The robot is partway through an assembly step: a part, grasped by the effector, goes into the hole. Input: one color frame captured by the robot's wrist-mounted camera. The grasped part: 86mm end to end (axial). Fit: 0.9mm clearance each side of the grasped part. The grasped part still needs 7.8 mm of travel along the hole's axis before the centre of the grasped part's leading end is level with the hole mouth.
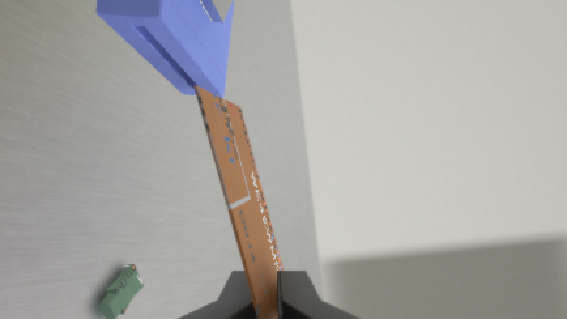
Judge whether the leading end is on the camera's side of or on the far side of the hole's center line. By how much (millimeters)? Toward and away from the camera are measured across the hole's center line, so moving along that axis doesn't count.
Camera's side, 3.6 mm

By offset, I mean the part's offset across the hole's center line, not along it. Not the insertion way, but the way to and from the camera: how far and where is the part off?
3.6 mm too close to the camera
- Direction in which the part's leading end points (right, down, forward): [-0.25, -0.96, -0.15]
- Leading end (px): x=221, y=98
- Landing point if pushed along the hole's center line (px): x=224, y=69
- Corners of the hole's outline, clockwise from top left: x=132, y=26, x=143, y=26, x=202, y=92, x=195, y=91

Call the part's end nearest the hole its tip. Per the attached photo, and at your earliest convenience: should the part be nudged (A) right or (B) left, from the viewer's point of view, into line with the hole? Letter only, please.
B

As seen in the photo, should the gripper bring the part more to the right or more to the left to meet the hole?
It should bring it more to the left.

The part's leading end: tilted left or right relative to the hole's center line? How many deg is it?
Left, 22°

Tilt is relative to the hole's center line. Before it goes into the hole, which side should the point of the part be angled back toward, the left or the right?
It should be angled back toward the right.

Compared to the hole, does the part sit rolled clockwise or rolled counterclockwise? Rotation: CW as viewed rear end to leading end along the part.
Counterclockwise

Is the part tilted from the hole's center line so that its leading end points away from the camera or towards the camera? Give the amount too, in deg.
Towards, 2°

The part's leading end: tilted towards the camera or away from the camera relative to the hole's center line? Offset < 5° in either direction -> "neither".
neither
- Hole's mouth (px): x=174, y=65
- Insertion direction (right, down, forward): [0.11, -0.99, -0.06]
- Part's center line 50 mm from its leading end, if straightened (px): x=203, y=275

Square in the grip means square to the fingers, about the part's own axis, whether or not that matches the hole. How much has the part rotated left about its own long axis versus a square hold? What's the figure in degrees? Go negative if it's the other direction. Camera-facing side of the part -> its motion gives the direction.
+8
